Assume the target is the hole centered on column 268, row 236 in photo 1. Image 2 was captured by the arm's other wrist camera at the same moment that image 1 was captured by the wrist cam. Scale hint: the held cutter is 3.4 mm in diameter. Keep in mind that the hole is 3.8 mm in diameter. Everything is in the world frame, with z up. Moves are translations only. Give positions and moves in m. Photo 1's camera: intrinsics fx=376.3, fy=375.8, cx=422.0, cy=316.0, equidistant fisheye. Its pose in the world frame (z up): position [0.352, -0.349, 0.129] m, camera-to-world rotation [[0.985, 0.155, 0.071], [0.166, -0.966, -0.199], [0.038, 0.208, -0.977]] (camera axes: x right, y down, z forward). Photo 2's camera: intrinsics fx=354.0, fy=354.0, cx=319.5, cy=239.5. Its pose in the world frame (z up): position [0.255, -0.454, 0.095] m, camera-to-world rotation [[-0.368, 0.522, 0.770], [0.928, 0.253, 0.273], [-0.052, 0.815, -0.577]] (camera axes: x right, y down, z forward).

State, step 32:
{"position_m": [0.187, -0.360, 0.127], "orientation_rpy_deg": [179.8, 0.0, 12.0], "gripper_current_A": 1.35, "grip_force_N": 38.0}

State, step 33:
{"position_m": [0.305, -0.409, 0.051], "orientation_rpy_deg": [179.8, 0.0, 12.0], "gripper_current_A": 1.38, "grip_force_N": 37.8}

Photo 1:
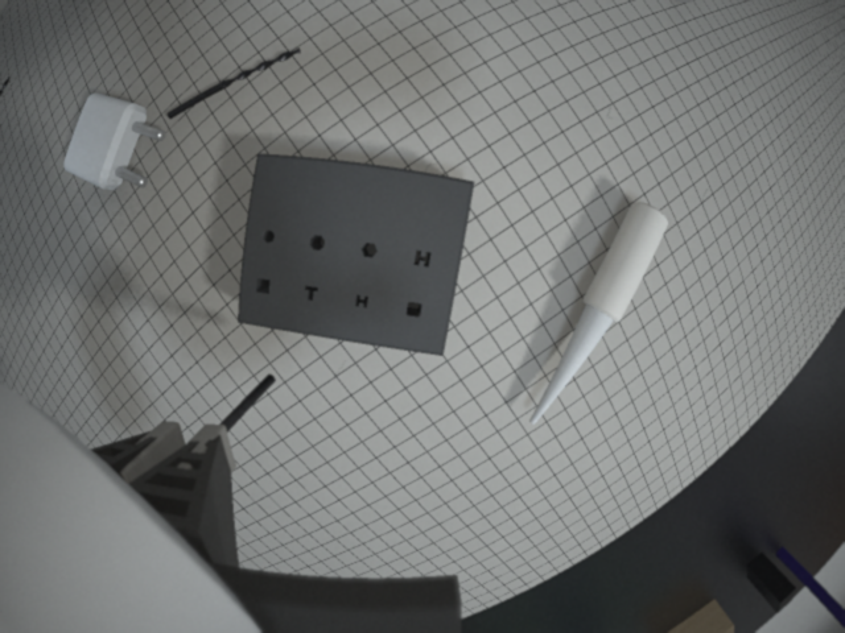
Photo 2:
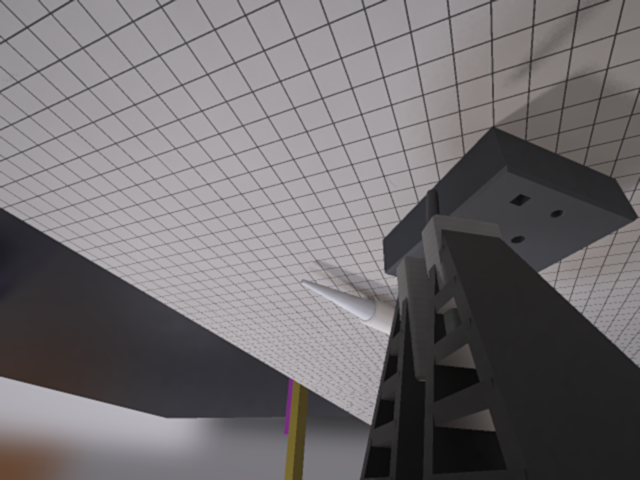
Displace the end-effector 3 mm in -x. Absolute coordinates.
[0.302, -0.409, 0.051]

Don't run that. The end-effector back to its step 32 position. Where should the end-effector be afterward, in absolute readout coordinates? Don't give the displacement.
[0.187, -0.360, 0.127]
